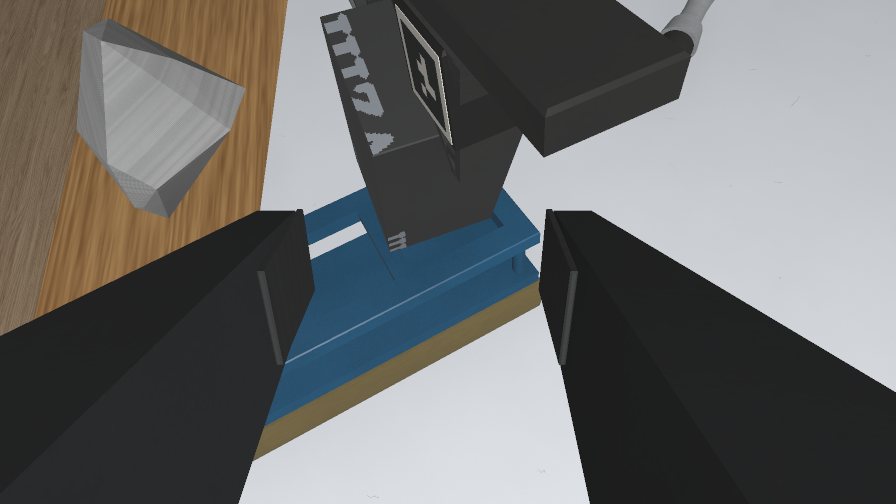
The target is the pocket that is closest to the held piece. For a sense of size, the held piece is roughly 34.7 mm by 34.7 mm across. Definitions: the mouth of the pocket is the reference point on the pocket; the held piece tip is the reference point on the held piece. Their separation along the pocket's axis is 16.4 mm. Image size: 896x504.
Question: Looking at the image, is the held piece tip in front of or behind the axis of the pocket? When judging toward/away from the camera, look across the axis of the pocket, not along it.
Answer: in front

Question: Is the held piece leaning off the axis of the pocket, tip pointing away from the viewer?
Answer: yes

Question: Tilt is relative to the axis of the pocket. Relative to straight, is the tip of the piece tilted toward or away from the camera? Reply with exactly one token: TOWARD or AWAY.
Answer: AWAY

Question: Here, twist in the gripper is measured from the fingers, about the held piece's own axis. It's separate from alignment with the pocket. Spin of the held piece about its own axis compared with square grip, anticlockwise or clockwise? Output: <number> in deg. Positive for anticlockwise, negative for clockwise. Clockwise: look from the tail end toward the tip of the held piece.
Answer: -5

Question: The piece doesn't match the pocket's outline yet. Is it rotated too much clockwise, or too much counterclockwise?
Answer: It's rotated too much clockwise.

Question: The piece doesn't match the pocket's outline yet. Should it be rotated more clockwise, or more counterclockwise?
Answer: It should be rotated more counterclockwise.

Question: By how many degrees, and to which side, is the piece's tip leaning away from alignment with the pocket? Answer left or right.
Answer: 6 degrees, left

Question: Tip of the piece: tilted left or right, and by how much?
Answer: Left by 6°
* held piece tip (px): (422, 188)
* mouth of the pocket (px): (436, 214)
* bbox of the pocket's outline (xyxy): [372, 164, 504, 271]
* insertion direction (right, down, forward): [0.12, 0.57, 0.81]
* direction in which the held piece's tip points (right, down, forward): [-0.06, 0.28, 0.96]
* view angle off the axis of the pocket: 40°
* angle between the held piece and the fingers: 21°
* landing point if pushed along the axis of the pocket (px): (430, 219)
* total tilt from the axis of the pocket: 21°
